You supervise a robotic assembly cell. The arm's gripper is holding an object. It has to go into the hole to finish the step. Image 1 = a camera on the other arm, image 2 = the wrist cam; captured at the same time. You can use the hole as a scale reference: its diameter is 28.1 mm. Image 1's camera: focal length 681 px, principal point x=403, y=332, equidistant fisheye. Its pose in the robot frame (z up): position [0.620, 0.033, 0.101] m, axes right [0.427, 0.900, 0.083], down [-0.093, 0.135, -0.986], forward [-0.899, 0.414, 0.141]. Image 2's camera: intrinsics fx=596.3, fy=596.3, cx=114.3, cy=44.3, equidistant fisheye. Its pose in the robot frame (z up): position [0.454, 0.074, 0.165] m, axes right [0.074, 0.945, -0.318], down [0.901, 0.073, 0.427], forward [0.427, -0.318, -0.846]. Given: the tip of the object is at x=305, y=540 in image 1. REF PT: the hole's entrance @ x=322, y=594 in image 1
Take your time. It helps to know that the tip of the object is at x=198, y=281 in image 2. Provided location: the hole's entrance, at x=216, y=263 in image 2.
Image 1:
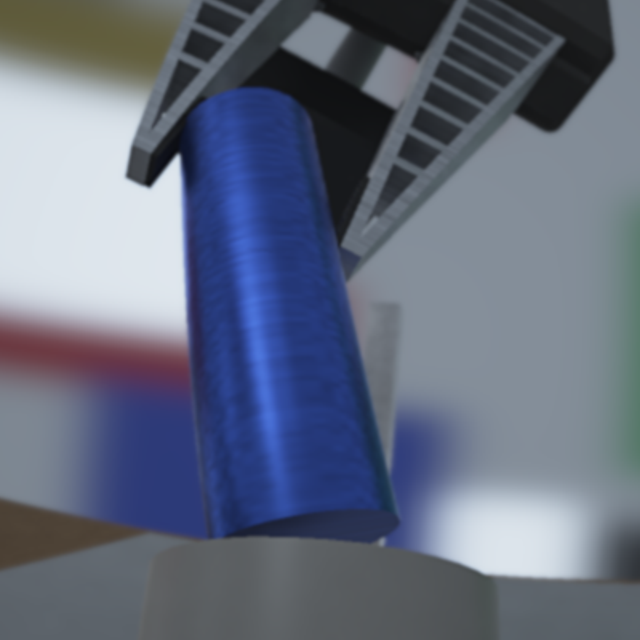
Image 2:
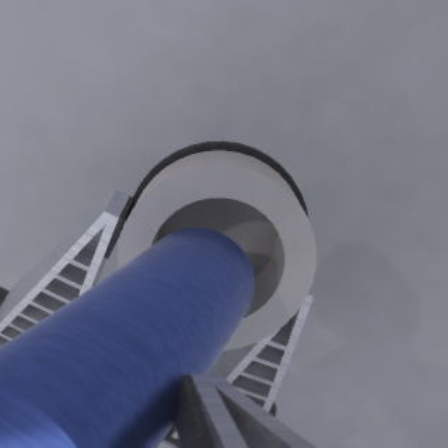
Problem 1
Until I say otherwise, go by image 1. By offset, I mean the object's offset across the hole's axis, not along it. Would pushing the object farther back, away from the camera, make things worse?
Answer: No

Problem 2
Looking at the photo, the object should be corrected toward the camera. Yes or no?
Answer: No

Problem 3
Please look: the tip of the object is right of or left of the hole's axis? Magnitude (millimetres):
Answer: left, 2 mm

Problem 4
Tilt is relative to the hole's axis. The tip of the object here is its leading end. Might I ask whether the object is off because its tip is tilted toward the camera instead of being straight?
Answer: No
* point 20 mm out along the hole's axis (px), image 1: x=333, y=446
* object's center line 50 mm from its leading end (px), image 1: x=255, y=216
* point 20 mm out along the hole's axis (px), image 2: x=216, y=300
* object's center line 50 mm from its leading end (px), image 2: x=78, y=402
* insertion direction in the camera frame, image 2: [0.17, 0.02, 0.99]
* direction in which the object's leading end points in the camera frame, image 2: [0.42, 0.04, 0.91]
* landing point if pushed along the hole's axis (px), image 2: x=199, y=272
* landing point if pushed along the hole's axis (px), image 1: x=302, y=586
